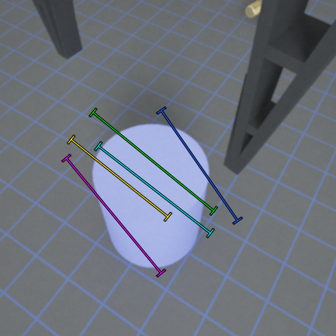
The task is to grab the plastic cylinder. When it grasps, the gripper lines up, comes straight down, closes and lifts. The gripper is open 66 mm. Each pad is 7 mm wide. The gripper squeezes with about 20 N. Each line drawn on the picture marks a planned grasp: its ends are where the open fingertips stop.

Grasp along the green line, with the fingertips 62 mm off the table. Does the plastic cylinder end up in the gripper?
No
